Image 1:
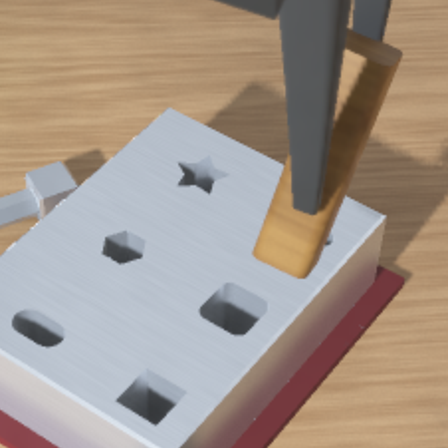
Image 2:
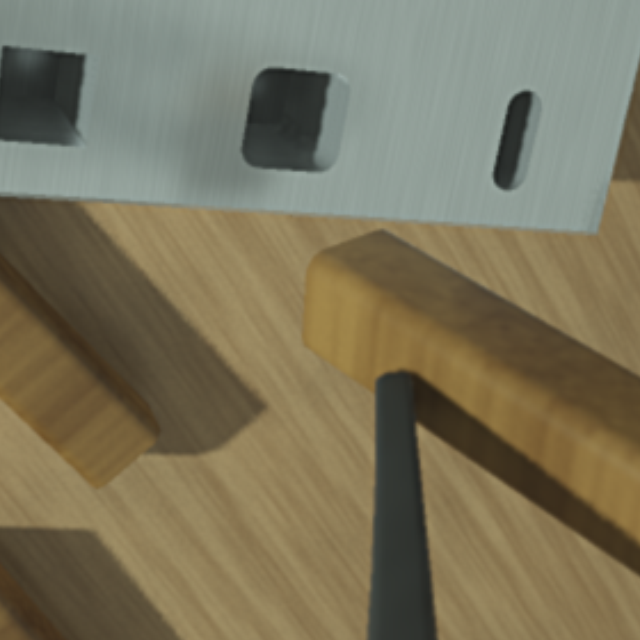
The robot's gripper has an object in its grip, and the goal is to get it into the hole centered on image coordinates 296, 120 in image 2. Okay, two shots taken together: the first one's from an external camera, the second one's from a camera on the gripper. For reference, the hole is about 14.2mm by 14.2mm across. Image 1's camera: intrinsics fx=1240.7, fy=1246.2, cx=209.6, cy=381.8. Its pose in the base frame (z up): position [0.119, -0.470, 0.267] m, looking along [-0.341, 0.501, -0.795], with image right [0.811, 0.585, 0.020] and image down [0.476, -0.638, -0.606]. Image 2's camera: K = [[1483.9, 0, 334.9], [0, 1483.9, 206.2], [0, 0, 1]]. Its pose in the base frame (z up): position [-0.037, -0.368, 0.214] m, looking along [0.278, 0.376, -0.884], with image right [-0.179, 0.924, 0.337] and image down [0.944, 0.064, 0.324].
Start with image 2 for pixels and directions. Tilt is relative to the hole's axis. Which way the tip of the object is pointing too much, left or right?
It points too much to the left.

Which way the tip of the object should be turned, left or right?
It should be turned to the right.

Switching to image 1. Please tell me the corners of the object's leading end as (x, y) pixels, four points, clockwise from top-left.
(268, 233), (321, 258), (303, 281), (248, 255)

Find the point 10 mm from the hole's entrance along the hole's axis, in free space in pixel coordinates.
(235, 282)

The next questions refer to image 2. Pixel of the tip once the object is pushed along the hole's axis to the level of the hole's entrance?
(278, 214)

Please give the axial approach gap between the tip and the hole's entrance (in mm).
27.7 mm

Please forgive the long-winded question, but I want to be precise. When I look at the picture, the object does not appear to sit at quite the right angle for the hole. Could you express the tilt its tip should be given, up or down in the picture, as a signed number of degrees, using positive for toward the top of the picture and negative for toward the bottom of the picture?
-8°

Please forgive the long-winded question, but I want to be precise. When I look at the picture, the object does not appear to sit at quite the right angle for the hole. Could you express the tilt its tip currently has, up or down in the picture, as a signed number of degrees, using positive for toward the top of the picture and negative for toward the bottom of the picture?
+8°

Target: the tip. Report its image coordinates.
(347, 289)

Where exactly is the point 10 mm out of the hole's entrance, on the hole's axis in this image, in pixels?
(320, 141)

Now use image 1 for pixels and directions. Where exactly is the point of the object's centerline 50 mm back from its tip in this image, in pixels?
(364, 55)

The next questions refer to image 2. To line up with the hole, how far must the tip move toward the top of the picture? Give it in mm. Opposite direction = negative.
13.1

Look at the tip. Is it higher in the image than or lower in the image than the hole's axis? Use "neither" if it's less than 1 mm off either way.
lower

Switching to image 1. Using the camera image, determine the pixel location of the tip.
(285, 257)

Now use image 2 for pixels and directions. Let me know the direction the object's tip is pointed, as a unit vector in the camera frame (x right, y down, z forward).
[-0.65, -0.38, 0.65]

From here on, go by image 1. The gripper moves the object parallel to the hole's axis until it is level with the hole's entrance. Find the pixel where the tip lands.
(277, 334)

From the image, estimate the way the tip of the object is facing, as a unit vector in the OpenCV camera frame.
[-0.29, 0.77, 0.56]

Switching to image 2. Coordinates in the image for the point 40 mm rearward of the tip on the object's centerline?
(601, 449)

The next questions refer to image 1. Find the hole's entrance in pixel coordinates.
(234, 308)

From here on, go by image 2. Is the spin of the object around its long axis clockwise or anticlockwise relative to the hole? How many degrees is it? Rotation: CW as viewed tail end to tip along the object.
anticlockwise, 11°

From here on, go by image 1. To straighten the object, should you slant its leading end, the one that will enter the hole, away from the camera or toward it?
away
